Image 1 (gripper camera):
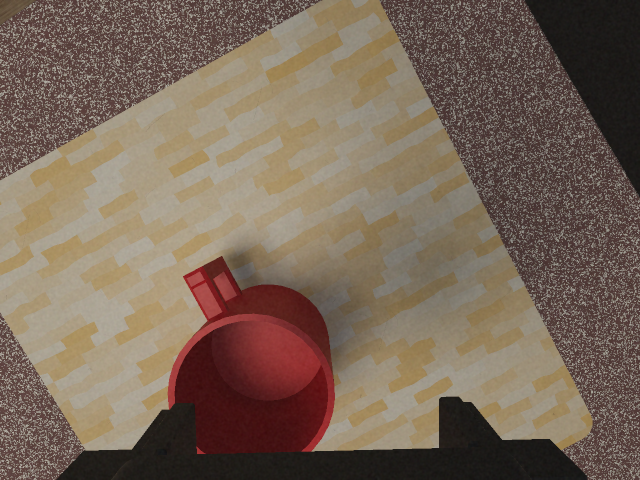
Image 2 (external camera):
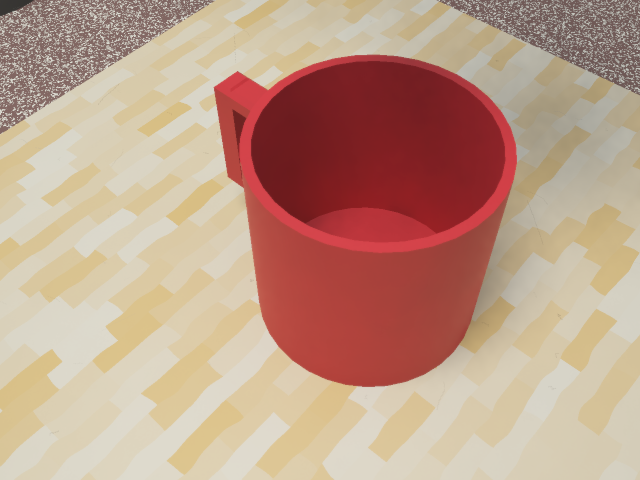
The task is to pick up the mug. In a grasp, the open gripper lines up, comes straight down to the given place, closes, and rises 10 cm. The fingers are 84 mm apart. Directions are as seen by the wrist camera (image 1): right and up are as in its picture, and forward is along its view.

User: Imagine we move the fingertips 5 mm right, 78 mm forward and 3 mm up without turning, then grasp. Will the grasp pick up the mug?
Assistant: Yes

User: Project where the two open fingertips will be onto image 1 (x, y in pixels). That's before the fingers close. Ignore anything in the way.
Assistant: [249, 363] and [407, 360]

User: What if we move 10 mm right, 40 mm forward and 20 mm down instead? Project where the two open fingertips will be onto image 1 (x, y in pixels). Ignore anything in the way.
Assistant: [246, 441] and [436, 436]

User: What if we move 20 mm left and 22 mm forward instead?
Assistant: [163, 412] and [374, 407]

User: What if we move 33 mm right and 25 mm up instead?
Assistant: [291, 364] and [532, 358]

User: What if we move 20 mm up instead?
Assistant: [196, 380] and [438, 374]

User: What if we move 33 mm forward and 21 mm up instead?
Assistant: [219, 352] and [416, 347]

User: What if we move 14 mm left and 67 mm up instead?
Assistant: [157, 243] and [399, 239]

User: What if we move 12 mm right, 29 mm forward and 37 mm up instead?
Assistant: [246, 316] and [447, 311]
